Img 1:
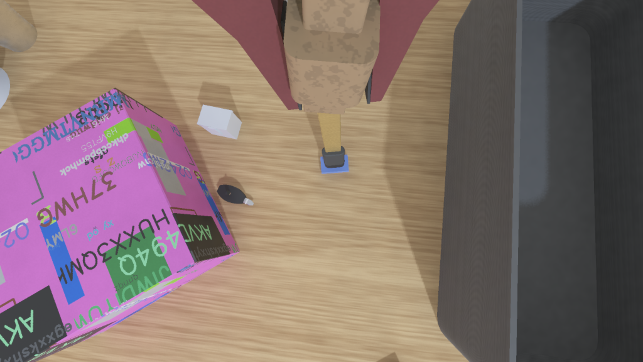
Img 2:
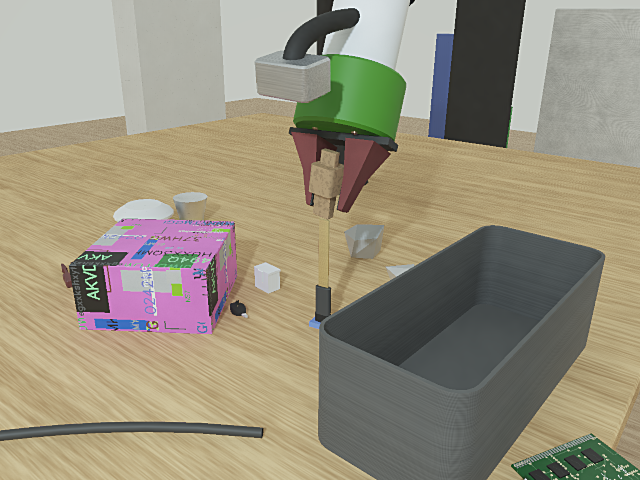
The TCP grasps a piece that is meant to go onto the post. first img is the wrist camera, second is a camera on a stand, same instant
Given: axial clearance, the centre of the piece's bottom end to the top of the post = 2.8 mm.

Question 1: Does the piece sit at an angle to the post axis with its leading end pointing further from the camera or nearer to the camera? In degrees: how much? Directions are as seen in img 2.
3 degrees further
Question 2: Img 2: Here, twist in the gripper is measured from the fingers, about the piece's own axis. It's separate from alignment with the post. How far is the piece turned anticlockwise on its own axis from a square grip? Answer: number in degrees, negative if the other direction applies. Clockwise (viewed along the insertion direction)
-7
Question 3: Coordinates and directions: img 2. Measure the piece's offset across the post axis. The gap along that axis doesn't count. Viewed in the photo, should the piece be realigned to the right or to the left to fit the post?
Right
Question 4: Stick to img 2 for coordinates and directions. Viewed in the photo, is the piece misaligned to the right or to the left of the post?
Left
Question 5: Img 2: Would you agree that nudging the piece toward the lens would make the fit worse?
No
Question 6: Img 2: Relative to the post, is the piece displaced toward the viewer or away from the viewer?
Away from the viewer
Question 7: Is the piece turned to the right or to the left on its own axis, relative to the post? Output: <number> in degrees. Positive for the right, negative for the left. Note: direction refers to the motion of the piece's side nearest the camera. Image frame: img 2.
-7
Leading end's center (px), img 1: [324, 104]
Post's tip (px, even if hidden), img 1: [328, 107]
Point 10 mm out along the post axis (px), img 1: [327, 95]
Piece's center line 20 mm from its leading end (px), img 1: [327, 74]
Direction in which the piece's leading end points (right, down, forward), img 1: [-0.04, 0.17, 0.98]
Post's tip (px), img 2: [324, 219]
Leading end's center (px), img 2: [322, 215]
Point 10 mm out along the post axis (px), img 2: [324, 207]
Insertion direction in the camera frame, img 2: [-0.01, 0.93, 0.37]
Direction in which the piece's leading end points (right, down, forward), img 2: [-0.11, 0.90, 0.42]
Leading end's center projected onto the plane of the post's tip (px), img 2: [322, 218]
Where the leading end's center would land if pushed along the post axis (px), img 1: [324, 107]
